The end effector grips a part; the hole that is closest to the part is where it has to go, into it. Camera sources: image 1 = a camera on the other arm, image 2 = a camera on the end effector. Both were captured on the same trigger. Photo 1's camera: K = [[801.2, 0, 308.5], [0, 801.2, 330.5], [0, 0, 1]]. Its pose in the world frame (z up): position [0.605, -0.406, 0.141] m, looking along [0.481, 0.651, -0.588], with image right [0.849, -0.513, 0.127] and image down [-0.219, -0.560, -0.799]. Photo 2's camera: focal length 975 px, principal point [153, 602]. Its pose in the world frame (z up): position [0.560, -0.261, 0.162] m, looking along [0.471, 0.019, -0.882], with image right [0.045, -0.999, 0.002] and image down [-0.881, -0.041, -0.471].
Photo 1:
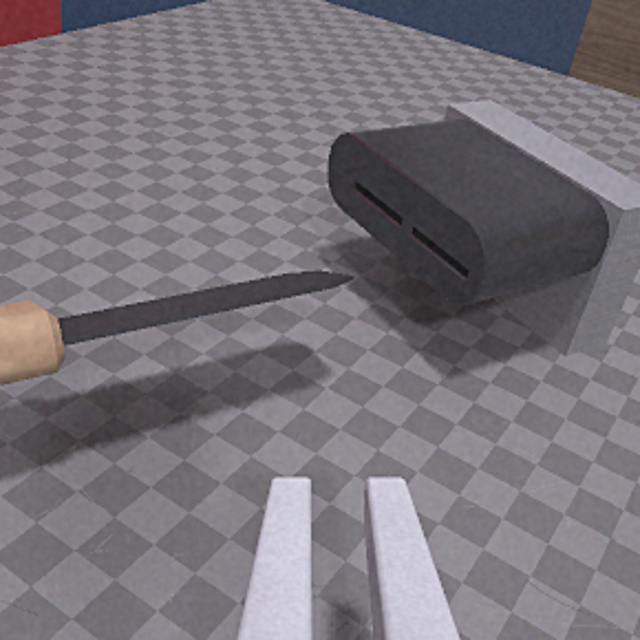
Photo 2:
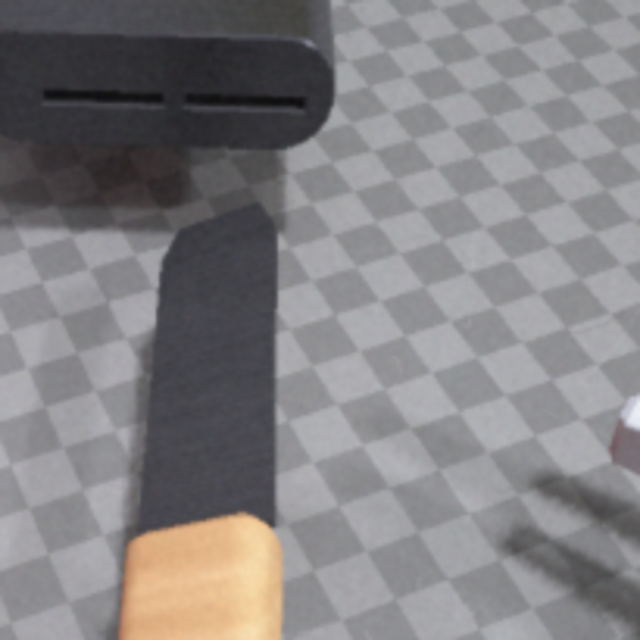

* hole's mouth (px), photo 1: [437, 252]
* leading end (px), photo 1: [336, 274]
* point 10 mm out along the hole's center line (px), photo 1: [407, 258]
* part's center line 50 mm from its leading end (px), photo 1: [151, 312]
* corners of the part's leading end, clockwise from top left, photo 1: [319, 270], [354, 276], [354, 279], [320, 273]
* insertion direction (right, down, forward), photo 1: [0.85, -0.22, 0.48]
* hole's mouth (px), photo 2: [244, 103]
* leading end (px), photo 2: [219, 216]
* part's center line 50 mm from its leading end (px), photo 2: [209, 424]
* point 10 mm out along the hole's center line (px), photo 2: [244, 135]
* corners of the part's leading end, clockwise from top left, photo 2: [179, 229], [259, 201], [260, 204], [180, 232]
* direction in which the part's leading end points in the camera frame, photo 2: [0.07, -0.88, 0.47]
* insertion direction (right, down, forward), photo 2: [0.05, -0.88, 0.47]
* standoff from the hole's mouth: 0.029 m
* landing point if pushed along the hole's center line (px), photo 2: [221, 119]
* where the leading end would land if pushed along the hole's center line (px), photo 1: [424, 255]
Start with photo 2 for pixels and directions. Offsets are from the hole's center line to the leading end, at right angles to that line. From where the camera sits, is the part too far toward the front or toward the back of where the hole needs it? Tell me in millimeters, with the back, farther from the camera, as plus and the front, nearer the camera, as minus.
+3 mm
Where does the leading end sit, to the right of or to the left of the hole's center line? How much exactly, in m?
left, 0.005 m
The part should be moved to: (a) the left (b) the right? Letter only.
b
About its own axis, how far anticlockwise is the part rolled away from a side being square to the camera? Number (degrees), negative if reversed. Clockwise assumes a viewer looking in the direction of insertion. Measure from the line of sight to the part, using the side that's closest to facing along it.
+25
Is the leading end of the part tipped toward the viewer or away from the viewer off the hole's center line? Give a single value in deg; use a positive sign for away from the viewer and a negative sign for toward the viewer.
0
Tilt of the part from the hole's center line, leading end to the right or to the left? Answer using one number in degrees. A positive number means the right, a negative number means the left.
+1
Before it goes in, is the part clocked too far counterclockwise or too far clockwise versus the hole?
counterclockwise
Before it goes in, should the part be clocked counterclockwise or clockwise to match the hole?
clockwise
